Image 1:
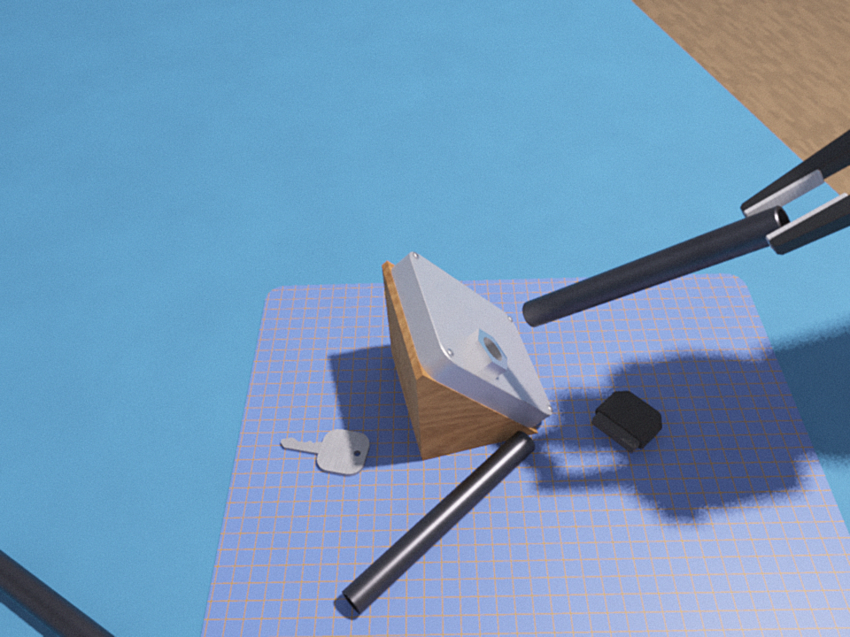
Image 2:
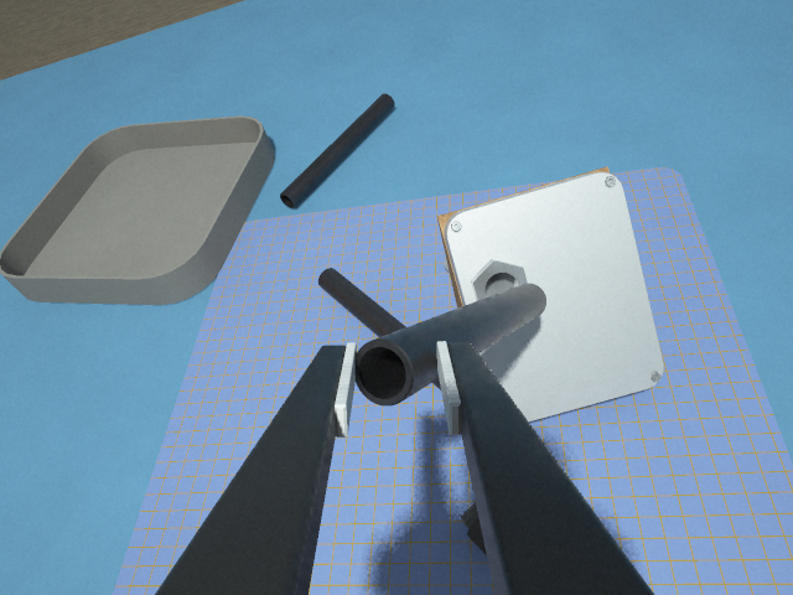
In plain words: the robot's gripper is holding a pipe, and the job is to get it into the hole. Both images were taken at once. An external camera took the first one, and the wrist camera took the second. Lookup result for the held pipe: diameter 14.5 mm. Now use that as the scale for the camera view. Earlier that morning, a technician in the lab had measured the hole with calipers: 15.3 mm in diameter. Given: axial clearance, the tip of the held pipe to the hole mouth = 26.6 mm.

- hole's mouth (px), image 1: [492, 348]
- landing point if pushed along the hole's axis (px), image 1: [492, 342]
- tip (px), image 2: [528, 301]
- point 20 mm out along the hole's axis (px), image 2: [510, 296]
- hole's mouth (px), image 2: [502, 289]
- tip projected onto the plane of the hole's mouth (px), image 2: [515, 291]
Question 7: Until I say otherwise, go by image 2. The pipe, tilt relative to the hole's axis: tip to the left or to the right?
right
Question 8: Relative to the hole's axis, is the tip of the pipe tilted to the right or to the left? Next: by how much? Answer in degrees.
right, 26 degrees
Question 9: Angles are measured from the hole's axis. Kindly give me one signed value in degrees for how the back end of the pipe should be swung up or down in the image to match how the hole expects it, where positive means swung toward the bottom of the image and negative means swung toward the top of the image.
+2°
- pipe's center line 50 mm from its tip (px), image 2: [492, 318]
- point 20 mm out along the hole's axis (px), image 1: [522, 327]
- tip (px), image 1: [531, 314]
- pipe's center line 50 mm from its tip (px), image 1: [611, 284]
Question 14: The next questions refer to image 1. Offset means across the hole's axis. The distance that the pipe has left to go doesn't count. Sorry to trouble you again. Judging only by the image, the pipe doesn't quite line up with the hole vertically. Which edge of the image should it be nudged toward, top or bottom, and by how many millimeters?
Bottom, 3 mm
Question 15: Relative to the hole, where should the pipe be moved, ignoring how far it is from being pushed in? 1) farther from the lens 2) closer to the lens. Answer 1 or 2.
2
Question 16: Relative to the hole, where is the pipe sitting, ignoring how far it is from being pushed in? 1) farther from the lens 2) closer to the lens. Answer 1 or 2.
1
